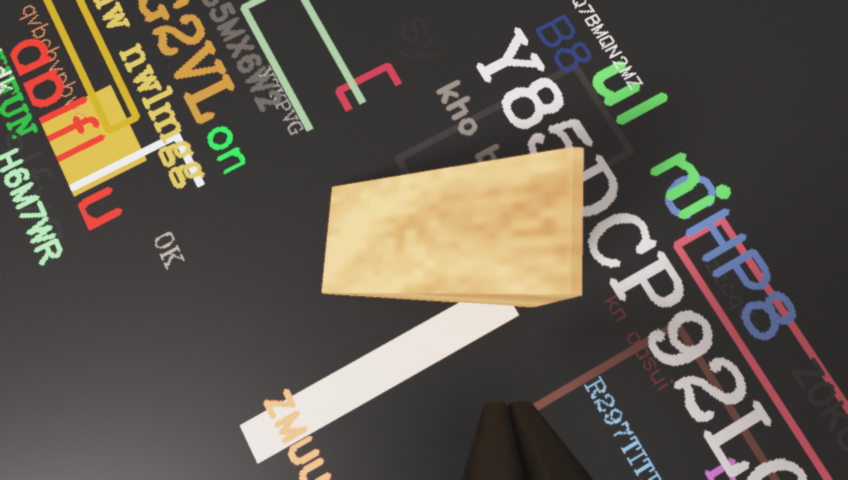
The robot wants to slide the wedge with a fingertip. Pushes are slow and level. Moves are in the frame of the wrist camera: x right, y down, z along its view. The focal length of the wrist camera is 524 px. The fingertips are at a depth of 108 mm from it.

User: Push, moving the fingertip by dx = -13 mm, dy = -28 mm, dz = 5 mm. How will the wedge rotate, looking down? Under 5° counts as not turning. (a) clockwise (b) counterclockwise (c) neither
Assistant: a

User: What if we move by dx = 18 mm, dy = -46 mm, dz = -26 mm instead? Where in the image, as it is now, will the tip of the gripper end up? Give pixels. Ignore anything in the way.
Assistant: (646, 172)

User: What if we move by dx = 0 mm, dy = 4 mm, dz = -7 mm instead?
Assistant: (513, 450)
